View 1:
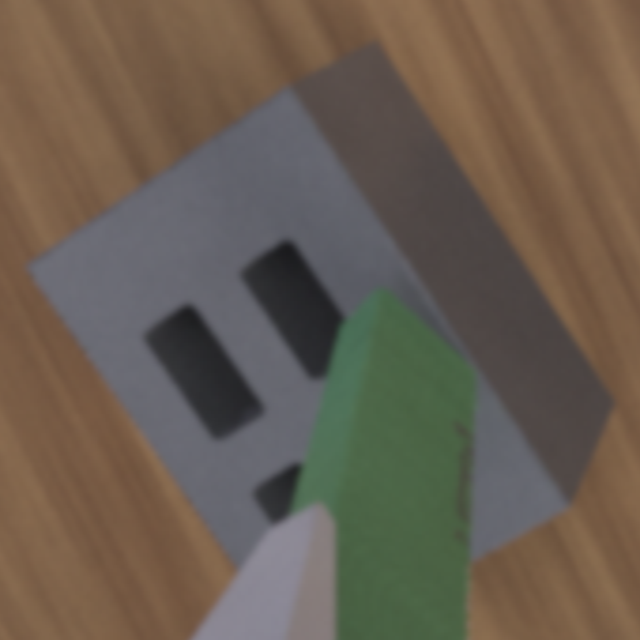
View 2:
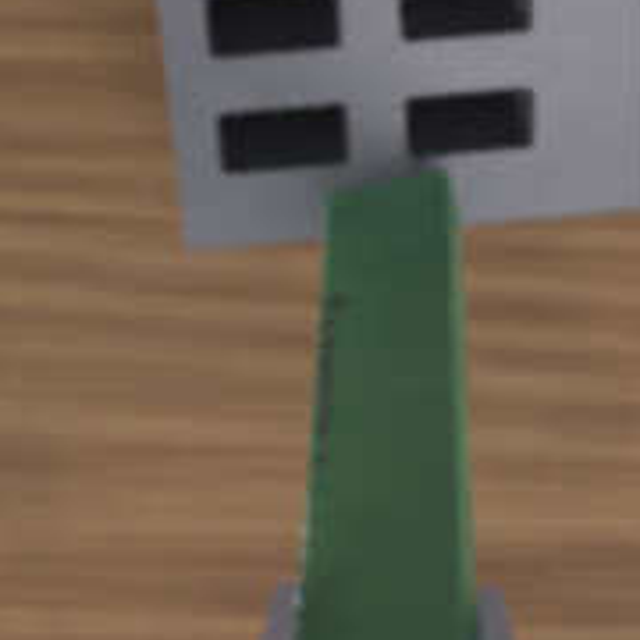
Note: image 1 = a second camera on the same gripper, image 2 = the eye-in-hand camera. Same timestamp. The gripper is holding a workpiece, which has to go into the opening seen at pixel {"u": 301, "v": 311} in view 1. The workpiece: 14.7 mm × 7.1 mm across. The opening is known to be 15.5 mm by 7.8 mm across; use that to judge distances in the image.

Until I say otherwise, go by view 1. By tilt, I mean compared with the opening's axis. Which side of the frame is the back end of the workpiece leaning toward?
Right
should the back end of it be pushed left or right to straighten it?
left
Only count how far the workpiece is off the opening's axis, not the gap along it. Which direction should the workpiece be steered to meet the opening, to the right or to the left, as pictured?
It should be steered to the left.
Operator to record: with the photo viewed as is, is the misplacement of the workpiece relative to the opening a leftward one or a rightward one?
Rightward
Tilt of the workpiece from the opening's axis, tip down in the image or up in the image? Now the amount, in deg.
0 degrees
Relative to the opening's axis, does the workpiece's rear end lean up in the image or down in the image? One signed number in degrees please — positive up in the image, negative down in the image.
0
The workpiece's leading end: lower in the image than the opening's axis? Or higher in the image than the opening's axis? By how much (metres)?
lower, 0.0032 m
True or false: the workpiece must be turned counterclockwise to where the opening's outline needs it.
False
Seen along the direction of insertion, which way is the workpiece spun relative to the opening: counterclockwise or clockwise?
It's spun counterclockwise.
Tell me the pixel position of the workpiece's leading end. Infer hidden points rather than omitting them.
[409, 349]
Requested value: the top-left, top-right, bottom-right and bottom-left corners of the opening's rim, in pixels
[235, 271], [290, 235], [368, 351], [313, 384]
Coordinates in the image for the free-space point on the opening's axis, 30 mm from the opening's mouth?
[212, 393]
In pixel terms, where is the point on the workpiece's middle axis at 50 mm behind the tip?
[383, 524]
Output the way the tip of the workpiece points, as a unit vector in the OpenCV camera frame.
[0.00, -0.29, 0.96]
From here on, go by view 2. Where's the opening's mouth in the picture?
[470, 122]
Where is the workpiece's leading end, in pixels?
[393, 204]
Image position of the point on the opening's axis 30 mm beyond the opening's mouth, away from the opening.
[511, 221]
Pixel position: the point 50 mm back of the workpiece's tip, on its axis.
[389, 480]
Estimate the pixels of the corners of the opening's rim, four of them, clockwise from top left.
[403, 97], [534, 85], [536, 147], [407, 159]
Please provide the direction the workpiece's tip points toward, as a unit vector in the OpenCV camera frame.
[0.01, -0.55, 0.84]
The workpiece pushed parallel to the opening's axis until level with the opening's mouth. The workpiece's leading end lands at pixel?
[392, 198]
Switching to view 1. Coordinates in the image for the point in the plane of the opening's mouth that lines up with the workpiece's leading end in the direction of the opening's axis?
[412, 345]
